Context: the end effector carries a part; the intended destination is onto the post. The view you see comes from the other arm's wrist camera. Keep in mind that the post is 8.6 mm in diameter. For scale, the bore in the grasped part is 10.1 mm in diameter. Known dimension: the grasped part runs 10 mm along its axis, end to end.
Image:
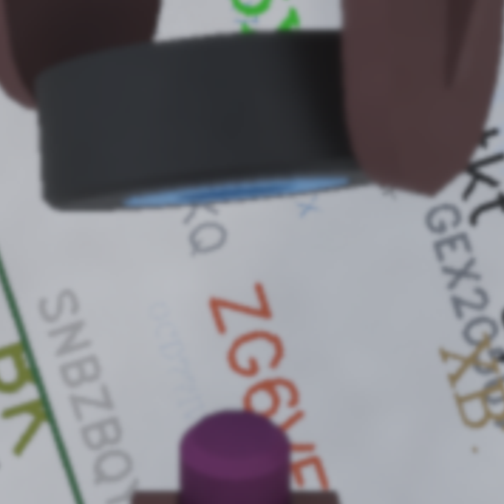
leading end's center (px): [236, 192]
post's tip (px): [235, 432]
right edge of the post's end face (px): [278, 432]
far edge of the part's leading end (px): [243, 202]
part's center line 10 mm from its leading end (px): [224, 72]
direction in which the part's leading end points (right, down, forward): [0.10, 0.96, -0.27]
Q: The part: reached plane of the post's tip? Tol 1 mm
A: no
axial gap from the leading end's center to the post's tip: 15 mm
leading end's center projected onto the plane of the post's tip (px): [236, 363]
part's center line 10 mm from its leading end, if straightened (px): [236, 75]
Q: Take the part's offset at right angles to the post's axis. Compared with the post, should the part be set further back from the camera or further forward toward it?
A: Further forward
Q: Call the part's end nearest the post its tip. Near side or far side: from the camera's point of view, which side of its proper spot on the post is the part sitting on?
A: Far side
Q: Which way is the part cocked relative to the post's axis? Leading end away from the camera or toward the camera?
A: toward
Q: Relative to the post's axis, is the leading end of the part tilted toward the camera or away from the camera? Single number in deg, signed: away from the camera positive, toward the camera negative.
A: -25
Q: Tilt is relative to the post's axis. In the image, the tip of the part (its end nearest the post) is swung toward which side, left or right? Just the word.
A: right
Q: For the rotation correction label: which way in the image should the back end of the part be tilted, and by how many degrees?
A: Right, 5°
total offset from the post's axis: 10 mm
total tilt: 25°
